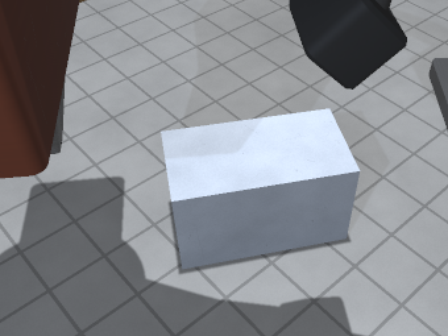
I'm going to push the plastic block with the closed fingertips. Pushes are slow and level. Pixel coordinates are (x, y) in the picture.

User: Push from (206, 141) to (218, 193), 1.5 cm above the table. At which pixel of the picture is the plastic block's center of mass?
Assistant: (257, 187)

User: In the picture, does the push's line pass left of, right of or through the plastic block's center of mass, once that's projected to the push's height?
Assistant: Left of it

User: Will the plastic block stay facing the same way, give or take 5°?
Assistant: No.
